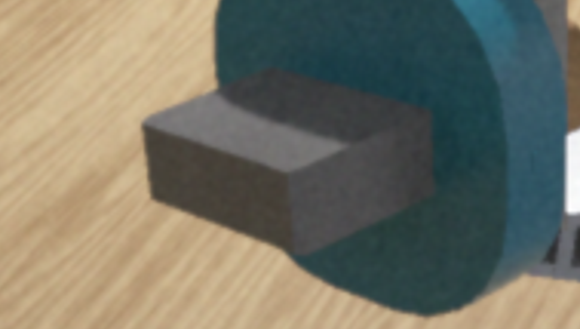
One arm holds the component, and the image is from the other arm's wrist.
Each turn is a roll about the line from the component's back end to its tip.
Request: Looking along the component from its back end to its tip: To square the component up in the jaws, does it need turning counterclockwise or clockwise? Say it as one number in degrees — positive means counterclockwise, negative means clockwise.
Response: 11
